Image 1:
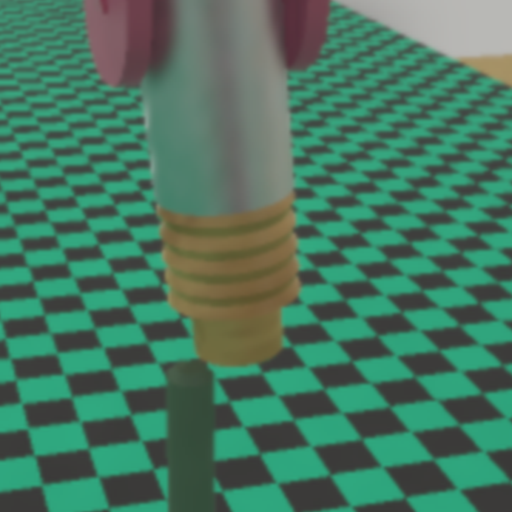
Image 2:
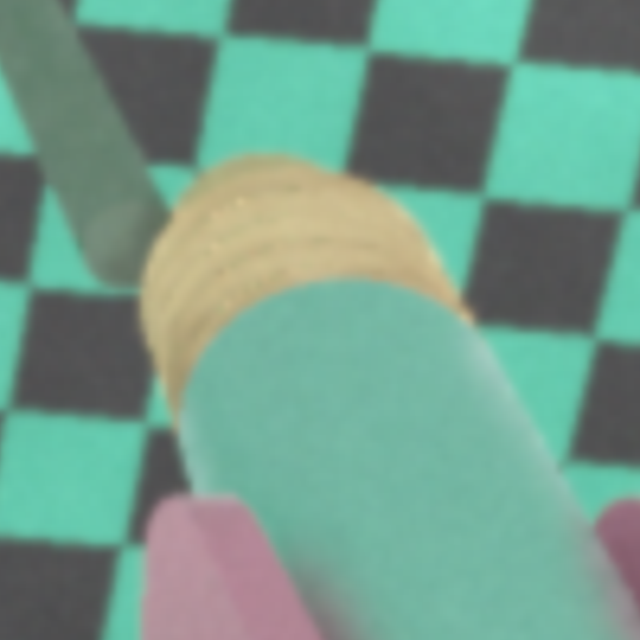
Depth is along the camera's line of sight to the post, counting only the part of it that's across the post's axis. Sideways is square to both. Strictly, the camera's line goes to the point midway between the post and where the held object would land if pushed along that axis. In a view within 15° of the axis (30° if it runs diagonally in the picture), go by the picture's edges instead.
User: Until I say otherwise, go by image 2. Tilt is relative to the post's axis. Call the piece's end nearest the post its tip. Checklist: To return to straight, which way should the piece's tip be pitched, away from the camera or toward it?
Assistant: The tip should be pitched 4° toward the camera.
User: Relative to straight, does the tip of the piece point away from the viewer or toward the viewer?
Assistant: away
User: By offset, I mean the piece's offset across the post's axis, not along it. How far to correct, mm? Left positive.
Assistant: 7 mm
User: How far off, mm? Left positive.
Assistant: -7 mm
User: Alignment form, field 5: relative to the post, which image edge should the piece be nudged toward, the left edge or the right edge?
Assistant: Left edge
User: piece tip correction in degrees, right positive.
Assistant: -4
